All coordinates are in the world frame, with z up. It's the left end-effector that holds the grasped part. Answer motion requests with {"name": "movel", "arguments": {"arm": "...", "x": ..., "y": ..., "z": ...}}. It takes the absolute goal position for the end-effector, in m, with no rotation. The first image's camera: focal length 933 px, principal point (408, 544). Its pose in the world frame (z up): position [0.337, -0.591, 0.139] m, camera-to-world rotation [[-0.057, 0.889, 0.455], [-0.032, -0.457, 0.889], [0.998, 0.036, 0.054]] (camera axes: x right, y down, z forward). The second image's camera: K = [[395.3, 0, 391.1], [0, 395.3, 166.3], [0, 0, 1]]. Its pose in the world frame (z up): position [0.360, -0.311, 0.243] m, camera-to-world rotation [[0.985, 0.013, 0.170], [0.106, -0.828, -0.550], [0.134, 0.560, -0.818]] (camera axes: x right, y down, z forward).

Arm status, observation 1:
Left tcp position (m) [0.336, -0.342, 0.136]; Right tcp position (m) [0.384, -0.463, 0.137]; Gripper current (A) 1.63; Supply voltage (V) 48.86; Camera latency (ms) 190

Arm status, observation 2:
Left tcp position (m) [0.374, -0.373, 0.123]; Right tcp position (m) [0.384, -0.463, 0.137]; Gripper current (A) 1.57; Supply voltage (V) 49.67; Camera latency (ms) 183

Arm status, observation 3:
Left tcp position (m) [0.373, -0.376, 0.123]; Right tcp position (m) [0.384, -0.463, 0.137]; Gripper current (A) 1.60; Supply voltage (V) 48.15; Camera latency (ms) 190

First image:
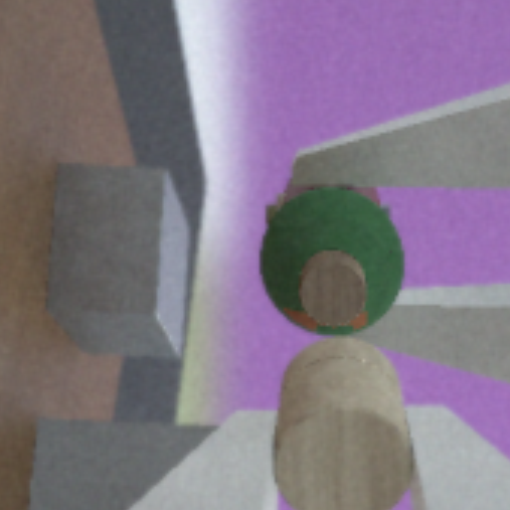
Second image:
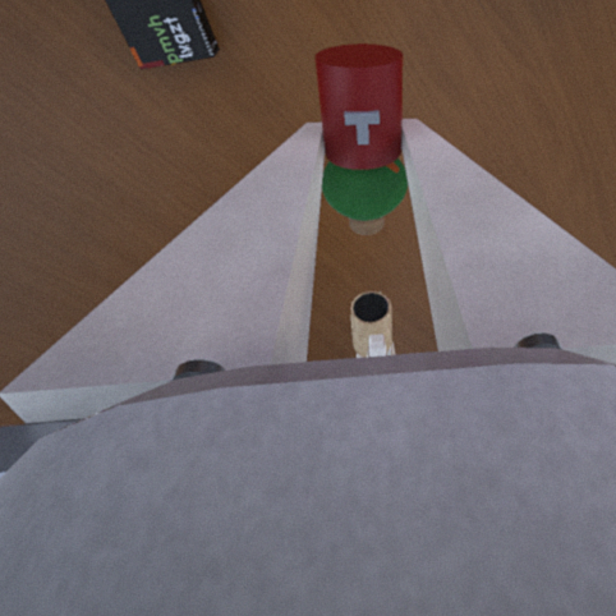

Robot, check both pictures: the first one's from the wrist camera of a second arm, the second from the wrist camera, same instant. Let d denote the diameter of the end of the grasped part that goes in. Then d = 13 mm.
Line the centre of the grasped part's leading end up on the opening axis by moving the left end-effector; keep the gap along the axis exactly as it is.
{"name": "movel", "arguments": {"arm": "left", "x": 0.373, "y": -0.376, "z": 0.124}}
